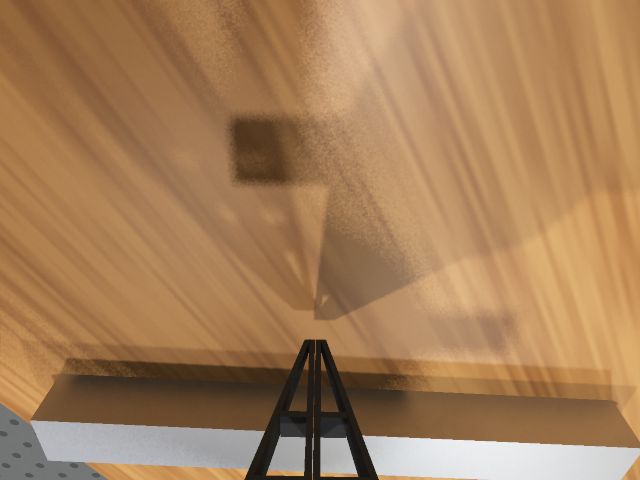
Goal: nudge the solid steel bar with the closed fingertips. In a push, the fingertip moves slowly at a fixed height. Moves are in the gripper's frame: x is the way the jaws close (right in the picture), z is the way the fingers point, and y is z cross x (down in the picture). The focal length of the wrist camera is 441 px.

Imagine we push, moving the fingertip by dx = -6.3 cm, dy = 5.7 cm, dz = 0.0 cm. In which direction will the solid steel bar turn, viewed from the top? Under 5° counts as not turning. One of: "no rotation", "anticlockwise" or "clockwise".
anticlockwise
